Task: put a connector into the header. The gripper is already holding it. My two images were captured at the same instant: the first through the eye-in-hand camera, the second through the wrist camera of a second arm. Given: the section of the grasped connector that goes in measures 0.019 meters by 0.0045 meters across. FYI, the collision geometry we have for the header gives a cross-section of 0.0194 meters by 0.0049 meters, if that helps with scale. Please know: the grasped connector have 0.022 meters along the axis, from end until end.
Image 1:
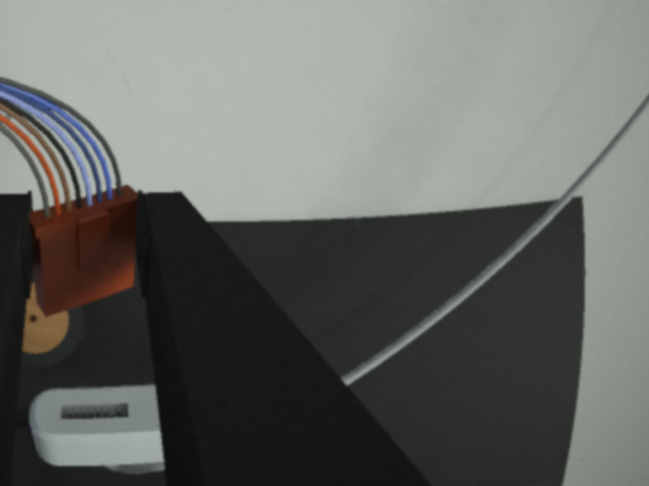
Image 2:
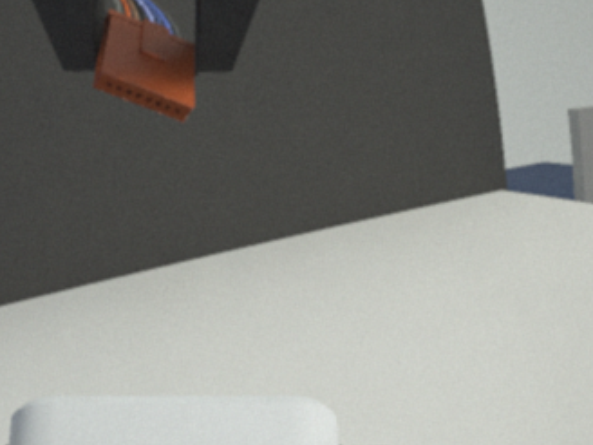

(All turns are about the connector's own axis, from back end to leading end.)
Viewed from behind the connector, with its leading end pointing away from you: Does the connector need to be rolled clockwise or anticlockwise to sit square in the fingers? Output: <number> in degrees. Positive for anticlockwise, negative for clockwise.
-26.5
